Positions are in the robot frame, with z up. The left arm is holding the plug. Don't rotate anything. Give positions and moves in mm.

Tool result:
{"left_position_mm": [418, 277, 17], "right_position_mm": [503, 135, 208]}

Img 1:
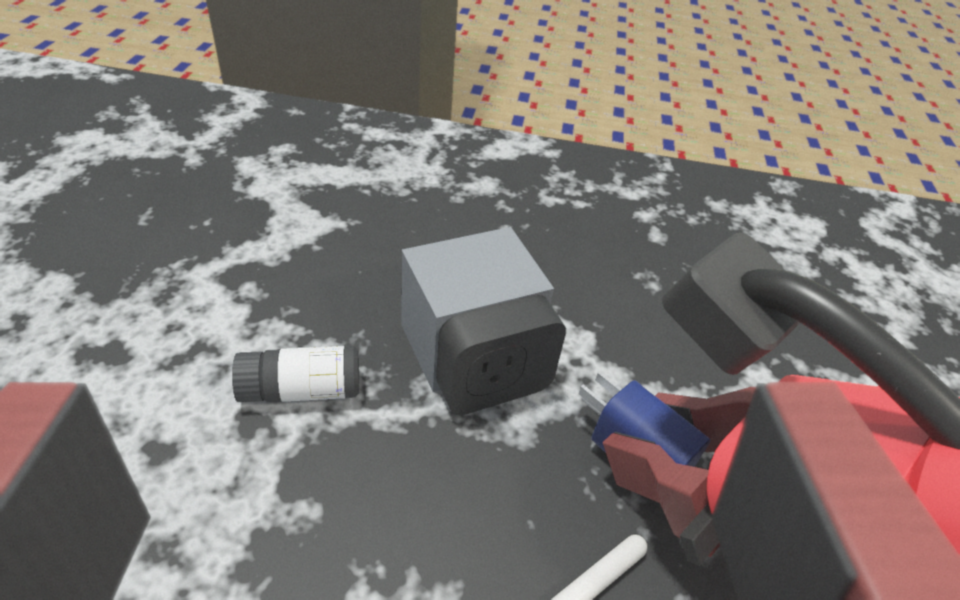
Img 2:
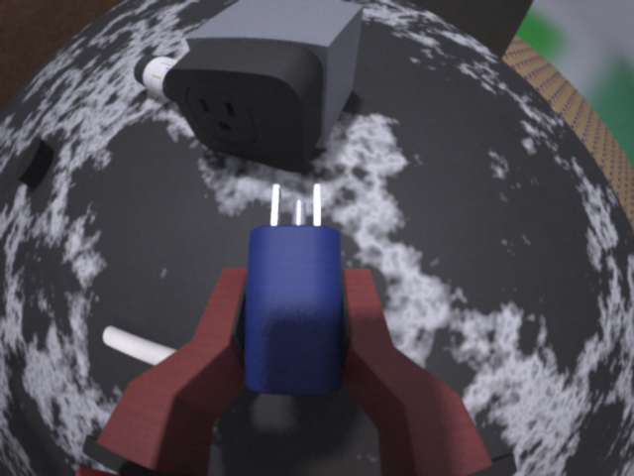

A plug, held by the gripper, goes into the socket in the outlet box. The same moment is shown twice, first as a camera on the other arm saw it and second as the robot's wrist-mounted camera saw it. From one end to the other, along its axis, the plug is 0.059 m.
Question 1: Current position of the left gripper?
[418, 277, 17]
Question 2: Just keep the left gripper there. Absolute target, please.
[418, 277, 17]
